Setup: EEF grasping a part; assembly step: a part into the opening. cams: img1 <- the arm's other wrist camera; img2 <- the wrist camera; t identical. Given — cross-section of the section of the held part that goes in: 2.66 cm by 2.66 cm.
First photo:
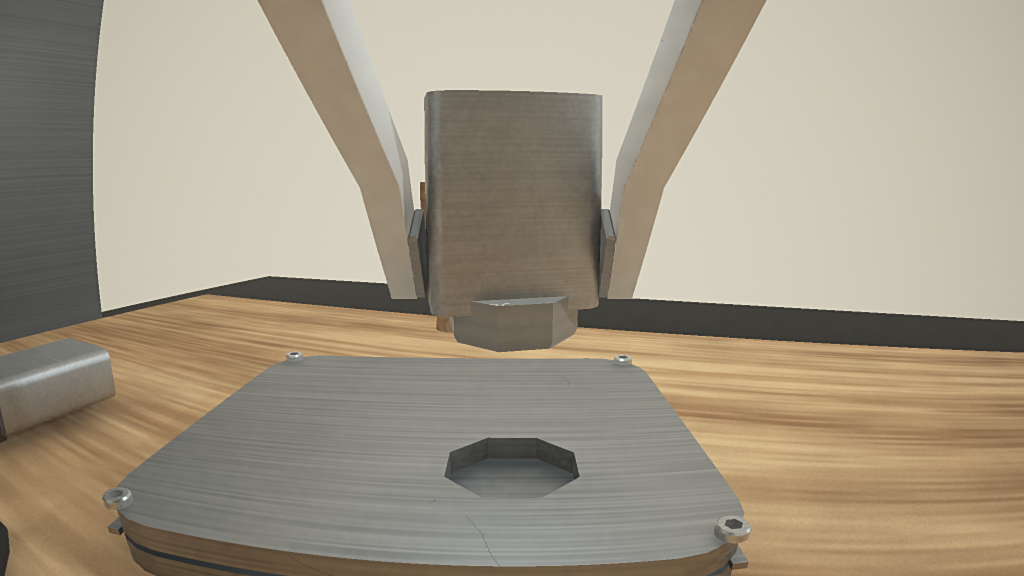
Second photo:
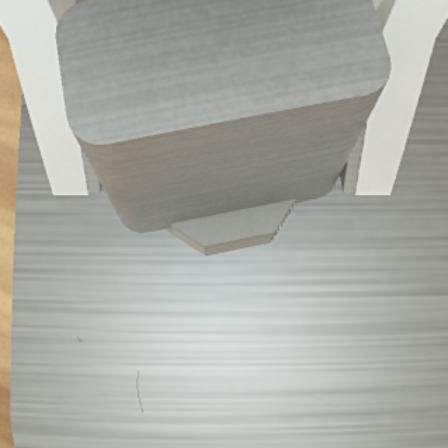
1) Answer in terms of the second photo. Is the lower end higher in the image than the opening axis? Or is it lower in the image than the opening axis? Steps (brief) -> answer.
Lower end at (221, 175), opening at (221, 126)
Gap along the axis ≈ 24.9 mm
Pushed straight in, it lands at (222, 201)
Its miss has a component of 74.2 px down in the image
Scale that way ≈ 4.78 px/mm
Offset = 74.2 / 4.78 = 15.5 mm
So: Lower
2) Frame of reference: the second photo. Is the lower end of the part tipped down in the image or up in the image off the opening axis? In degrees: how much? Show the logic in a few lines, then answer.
Lower end at (221, 175)
50 mm back along its center line: (221, 48)
If it were straight, that would be at (221, 80)
The difference has a component of 33.0 px up in the image
At about 8.58 px/mm, that's 33.0 / 8.58 = 3.8 mm
Its tail end leans asin(3.8 / 50) = 4° that way, so its lower end points down in the image
So: Down, 4°
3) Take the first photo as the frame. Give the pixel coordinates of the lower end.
(511, 331)
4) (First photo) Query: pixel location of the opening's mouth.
(511, 464)
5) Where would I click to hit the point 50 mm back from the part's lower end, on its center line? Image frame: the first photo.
(511, 99)
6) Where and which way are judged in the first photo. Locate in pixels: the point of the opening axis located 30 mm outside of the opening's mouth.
(512, 324)
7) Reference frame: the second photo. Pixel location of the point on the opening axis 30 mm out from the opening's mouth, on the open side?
(221, 79)
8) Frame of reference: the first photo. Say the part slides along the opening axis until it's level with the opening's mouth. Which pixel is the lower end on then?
(511, 434)
